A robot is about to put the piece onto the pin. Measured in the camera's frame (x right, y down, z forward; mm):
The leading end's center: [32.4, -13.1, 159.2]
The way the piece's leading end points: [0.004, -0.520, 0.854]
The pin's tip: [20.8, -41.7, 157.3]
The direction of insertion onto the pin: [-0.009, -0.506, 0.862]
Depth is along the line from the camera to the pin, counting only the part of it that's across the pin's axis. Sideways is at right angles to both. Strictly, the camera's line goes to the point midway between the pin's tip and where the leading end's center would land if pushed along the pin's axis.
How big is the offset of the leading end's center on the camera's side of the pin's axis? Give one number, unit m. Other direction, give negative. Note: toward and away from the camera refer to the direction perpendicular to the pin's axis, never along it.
-0.0281

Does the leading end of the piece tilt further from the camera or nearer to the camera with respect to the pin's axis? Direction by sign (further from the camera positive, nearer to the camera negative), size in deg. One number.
-1

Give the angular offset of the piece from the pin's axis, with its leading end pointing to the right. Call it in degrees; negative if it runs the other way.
1
